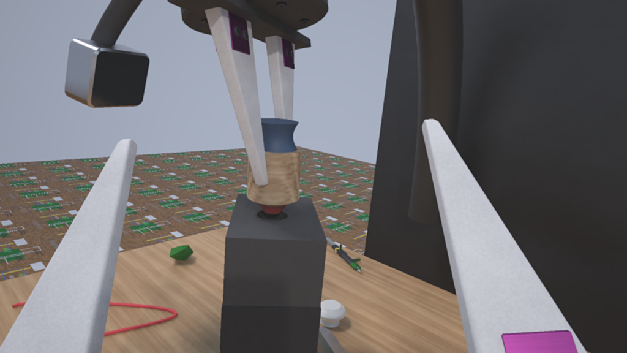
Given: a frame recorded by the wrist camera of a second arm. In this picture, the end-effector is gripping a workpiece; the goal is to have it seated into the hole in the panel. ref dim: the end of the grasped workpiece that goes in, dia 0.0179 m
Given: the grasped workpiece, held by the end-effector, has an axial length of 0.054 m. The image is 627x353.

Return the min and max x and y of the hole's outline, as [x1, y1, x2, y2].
[257, 210, 287, 220]

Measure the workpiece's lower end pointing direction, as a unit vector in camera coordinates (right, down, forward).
[-0.07, 0.96, 0.27]

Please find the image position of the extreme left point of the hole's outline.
(257,214)

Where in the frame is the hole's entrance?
(272,214)

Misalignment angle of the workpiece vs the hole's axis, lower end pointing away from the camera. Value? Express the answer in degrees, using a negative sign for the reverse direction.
3

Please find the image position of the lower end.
(272,210)

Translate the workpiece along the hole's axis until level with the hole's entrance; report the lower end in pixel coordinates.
(272,214)

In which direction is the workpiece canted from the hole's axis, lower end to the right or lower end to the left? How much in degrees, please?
Right, 1°

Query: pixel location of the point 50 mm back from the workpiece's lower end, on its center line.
(276,127)

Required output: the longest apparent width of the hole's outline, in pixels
30 px

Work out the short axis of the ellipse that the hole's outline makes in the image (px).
10 px
